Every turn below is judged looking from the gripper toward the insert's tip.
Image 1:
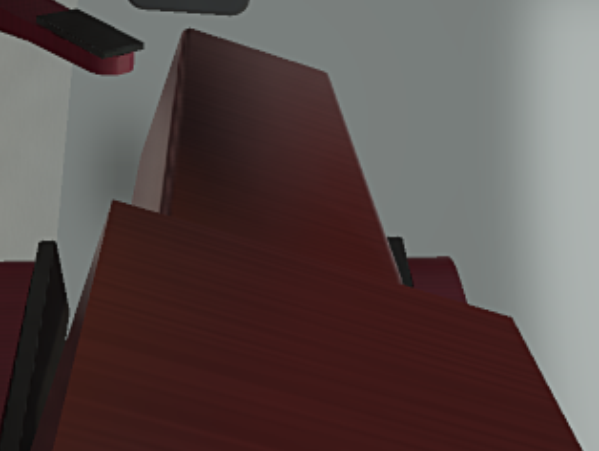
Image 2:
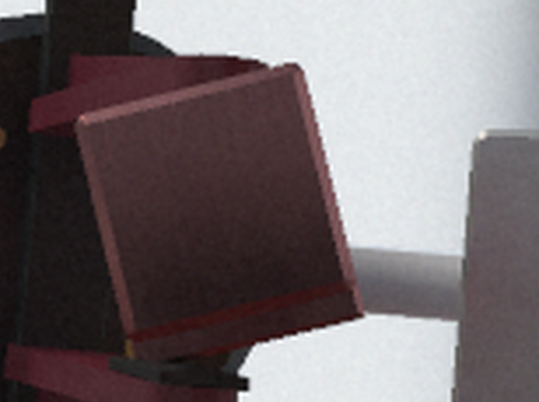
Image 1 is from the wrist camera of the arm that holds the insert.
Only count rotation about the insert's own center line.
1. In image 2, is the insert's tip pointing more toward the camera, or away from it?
toward
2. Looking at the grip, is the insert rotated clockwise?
yes
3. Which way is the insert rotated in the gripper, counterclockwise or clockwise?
clockwise
